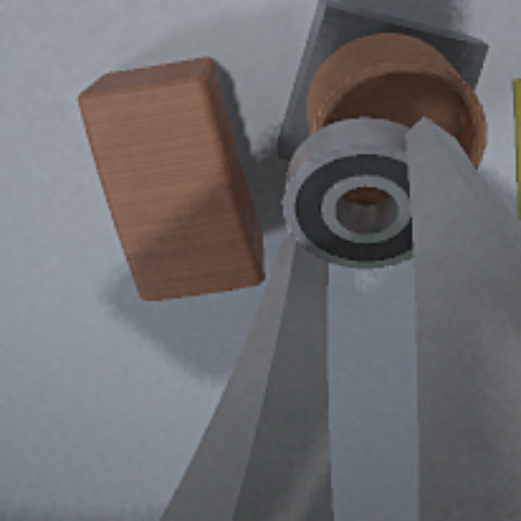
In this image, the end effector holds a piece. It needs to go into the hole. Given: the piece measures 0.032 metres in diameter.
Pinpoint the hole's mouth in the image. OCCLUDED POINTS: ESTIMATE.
[401, 143]
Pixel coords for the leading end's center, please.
[366, 183]
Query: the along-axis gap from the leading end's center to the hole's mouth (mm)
8
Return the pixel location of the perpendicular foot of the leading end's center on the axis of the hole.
[407, 157]
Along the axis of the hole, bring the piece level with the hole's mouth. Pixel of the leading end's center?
[361, 167]
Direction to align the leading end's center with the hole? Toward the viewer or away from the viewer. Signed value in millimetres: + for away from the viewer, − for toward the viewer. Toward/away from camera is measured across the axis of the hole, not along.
-3
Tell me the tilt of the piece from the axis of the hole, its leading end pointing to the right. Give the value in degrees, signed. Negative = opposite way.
8
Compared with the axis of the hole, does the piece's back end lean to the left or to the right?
Left
